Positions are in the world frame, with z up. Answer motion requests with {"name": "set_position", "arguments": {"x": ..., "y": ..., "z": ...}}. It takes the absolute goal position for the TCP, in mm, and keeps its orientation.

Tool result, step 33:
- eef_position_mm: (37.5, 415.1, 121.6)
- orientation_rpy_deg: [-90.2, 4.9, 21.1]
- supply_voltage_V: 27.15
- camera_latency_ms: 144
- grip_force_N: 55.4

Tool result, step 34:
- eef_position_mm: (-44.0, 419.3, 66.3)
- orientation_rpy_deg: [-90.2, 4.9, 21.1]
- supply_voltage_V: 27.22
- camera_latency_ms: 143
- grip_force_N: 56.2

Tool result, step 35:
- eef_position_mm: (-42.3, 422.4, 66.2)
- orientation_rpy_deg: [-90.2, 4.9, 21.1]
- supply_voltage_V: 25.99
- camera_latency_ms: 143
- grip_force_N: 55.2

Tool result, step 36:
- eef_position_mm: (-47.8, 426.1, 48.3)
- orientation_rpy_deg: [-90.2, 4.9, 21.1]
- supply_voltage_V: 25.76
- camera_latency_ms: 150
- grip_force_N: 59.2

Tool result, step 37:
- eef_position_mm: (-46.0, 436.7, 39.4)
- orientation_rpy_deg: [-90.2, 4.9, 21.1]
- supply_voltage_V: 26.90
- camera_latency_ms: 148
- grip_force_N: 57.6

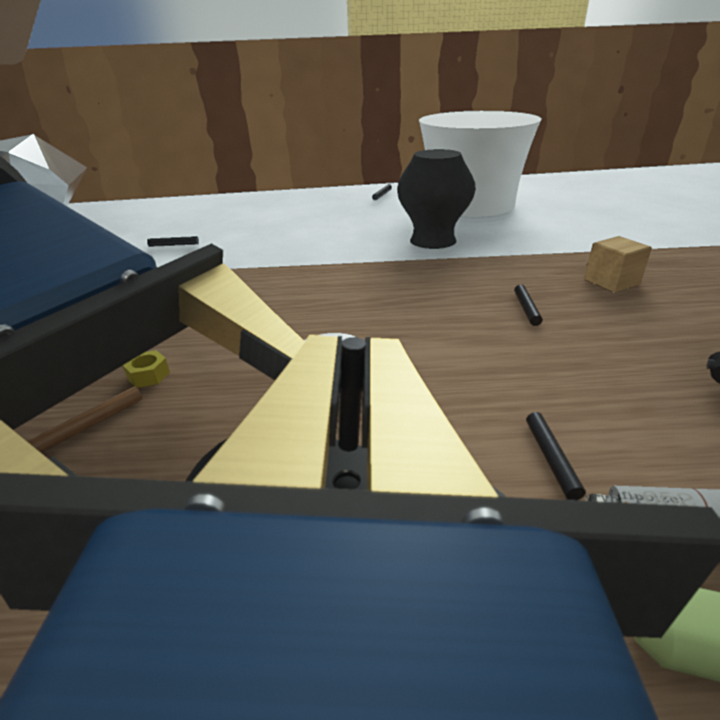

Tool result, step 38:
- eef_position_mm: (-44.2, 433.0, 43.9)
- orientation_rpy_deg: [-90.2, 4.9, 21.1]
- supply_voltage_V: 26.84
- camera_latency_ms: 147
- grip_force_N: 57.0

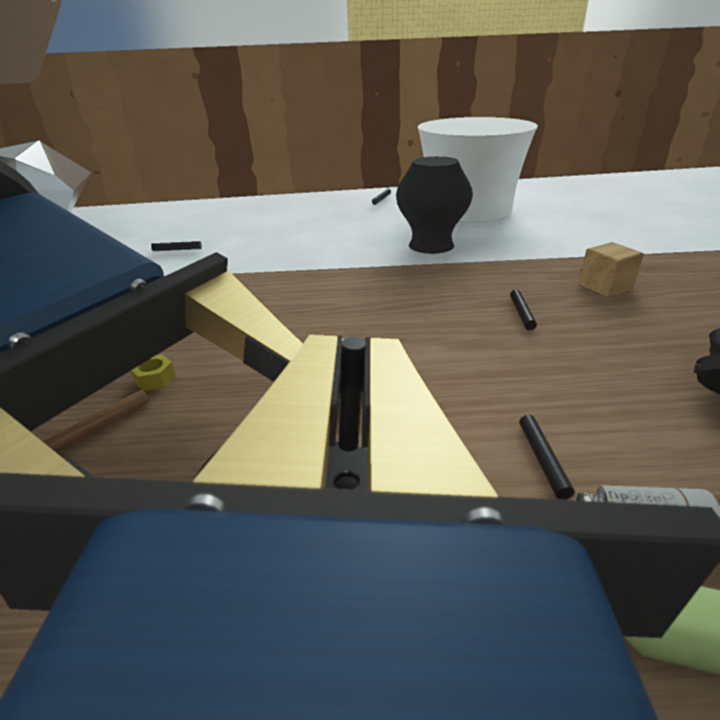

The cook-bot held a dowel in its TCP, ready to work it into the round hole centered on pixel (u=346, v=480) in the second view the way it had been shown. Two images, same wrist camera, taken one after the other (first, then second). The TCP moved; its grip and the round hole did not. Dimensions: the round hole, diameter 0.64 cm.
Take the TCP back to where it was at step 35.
{"name": "set_position", "arguments": {"x": -42.3, "y": 422.4, "z": 66.2}}
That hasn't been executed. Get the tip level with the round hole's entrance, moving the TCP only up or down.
{"name": "set_position", "arguments": {"x": -44.2, "y": 433.0, "z": 32.1}}
